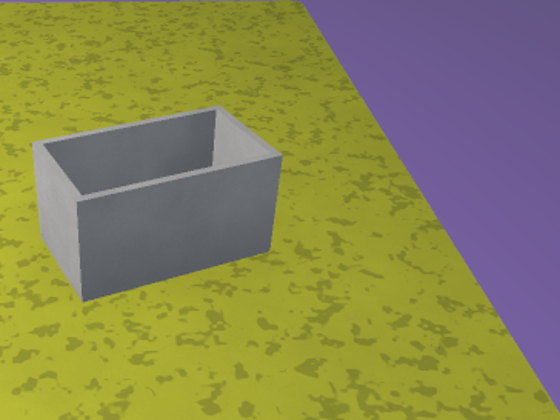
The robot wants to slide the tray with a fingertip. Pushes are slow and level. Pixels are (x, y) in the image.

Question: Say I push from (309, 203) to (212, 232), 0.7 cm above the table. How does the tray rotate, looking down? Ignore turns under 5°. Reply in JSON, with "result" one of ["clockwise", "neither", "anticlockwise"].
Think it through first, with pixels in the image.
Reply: In the image, it goes mostly left.
The center of mass is at (154, 206). Projected to the push's height, it's at (154, 232).
The push's line passes below the center of mass.
Pushing left, below the center of mass, turns it clockwise.
Answer: {"result": "clockwise"}
